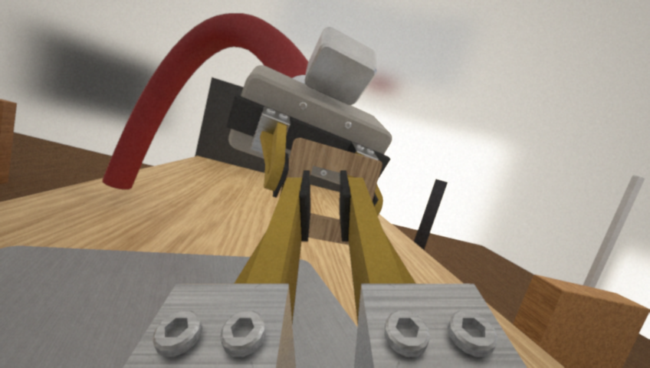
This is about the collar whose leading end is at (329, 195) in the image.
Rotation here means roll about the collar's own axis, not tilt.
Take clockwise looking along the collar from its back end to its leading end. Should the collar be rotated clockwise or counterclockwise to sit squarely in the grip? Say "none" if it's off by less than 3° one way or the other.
Counterclockwise
